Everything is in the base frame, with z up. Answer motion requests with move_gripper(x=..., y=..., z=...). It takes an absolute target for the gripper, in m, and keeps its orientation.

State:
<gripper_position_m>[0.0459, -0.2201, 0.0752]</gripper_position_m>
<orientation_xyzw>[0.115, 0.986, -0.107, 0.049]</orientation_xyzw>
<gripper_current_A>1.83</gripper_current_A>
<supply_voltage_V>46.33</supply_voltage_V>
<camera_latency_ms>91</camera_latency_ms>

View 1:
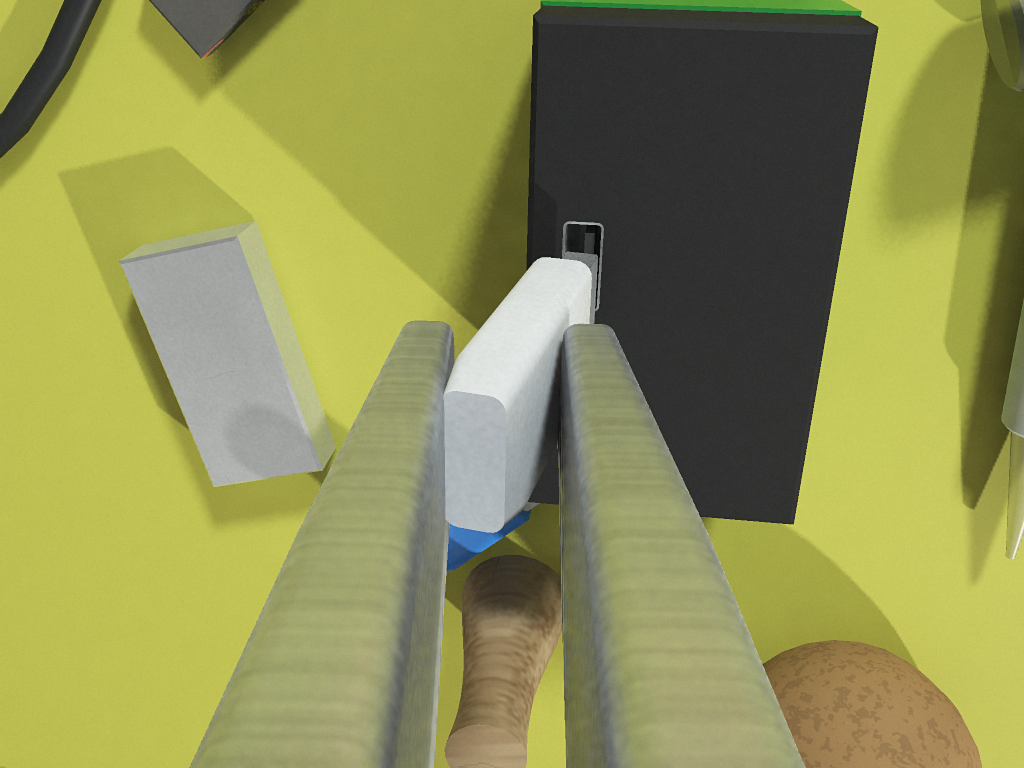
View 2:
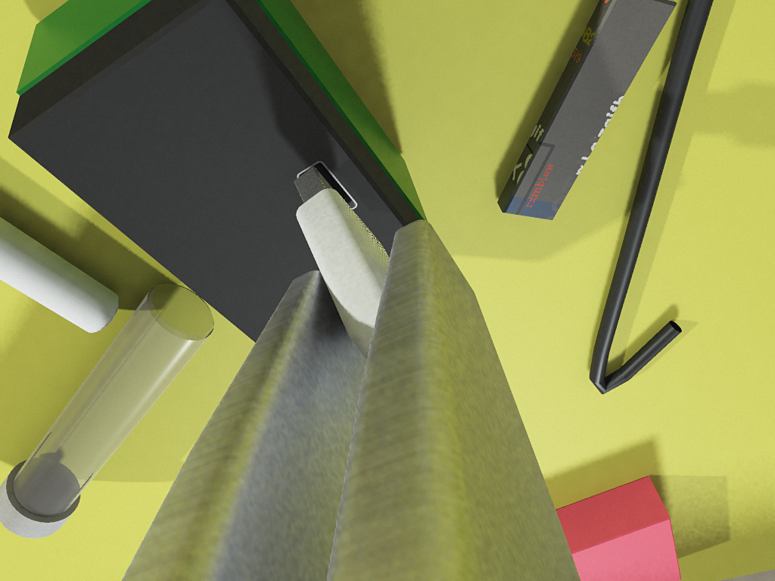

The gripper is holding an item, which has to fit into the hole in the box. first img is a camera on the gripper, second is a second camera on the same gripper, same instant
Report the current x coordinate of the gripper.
0.0459
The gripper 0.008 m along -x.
move_gripper(x=0.0379, y=-0.2201, z=0.0752)
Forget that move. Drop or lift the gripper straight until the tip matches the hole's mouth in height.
move_gripper(x=0.0459, y=-0.2201, z=0.0714)
